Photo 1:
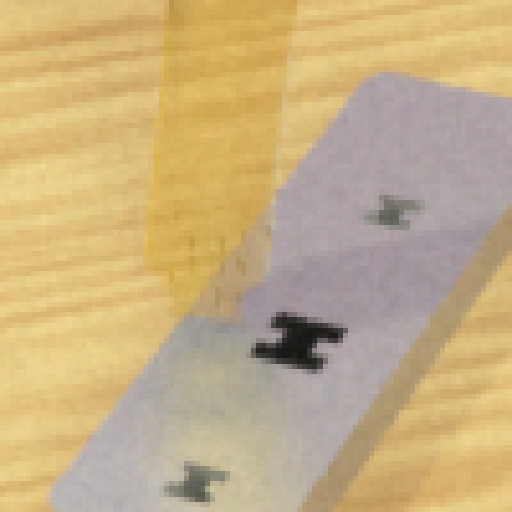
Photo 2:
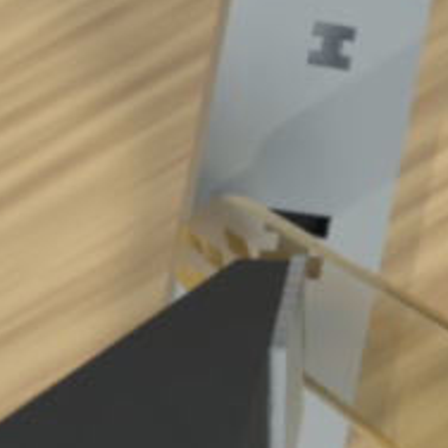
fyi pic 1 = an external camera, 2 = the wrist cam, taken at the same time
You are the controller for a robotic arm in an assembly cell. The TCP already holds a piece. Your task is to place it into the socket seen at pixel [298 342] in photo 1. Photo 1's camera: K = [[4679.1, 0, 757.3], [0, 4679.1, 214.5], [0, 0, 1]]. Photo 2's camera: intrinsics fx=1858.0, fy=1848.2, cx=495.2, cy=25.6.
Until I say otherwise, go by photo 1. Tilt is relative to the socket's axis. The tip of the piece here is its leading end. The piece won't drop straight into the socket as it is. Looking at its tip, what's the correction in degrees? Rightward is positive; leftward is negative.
+7°

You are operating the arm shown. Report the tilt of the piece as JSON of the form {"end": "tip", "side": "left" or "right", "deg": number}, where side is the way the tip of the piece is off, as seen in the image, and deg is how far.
{"end": "tip", "side": "left", "deg": 7}

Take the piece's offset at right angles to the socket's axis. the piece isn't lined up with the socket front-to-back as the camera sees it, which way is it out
back, away from the camera

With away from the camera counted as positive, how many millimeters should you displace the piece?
-4 mm

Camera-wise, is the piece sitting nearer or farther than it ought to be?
farther

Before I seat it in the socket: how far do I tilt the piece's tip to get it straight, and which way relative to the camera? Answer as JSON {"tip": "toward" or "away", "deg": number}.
{"tip": "toward", "deg": 3}

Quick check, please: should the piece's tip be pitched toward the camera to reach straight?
Yes

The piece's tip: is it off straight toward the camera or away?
Away, by 3°.

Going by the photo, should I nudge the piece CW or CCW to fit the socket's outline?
Nudge it 25° CW.

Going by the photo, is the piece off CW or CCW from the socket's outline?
It's off 25° CCW.

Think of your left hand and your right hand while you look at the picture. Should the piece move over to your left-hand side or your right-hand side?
It should move over to the right-hand side.

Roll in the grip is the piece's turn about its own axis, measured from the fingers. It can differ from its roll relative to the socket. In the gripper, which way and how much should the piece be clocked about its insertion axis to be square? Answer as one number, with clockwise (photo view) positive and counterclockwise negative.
15°

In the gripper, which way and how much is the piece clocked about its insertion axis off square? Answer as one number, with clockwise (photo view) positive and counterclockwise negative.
-15°
